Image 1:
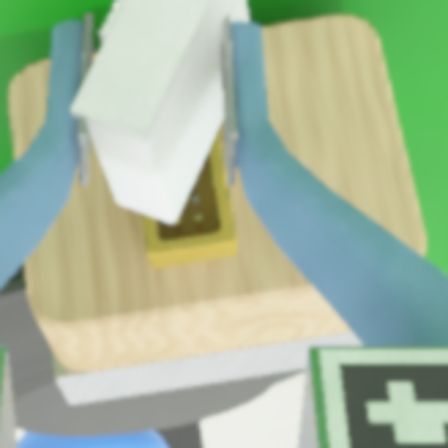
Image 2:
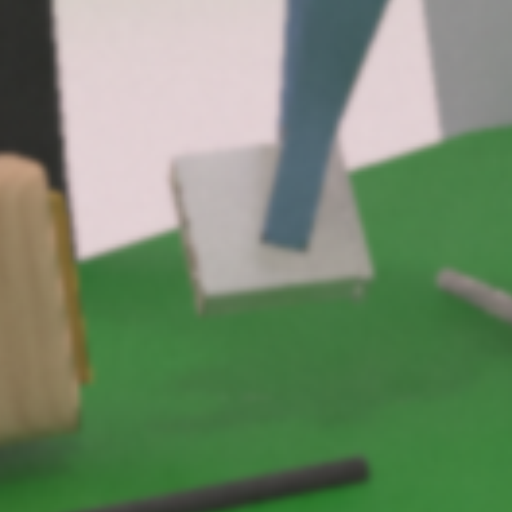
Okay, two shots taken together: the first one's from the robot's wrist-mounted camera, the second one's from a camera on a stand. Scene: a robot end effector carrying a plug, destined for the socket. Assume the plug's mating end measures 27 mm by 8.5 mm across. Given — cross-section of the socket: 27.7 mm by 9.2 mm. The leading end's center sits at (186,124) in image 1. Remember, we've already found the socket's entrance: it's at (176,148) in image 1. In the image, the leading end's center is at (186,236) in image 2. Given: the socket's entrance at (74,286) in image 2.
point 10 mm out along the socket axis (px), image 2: (133,277)
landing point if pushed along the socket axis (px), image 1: (194,180)
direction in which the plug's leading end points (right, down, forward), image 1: [0.13, 0.46, 0.88]
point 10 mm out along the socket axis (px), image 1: (171,119)
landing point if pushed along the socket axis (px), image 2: (70,255)

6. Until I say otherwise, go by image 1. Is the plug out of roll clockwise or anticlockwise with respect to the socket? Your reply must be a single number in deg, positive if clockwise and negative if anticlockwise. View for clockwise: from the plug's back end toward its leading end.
31.6

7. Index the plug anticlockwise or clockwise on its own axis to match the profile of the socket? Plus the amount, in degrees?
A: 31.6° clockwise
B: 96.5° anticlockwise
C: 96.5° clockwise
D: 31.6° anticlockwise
D

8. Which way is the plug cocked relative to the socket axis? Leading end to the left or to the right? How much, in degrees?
right, 2.6°

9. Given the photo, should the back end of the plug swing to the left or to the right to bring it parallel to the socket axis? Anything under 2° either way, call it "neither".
right

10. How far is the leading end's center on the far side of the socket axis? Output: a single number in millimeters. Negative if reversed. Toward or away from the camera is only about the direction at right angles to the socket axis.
-5.4

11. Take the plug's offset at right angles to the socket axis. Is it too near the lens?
Yes

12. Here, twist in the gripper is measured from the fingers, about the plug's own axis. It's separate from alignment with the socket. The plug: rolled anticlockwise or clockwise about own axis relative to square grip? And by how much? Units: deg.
clockwise, 23.9°

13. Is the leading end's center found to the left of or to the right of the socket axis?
right
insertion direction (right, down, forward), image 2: [-0.98, 0.16, -0.08]
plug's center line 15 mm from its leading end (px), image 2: (274,224)
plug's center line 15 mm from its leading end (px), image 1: (172,70)

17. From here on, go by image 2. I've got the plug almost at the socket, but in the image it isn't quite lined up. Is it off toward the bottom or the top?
top

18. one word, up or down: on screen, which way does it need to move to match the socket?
down
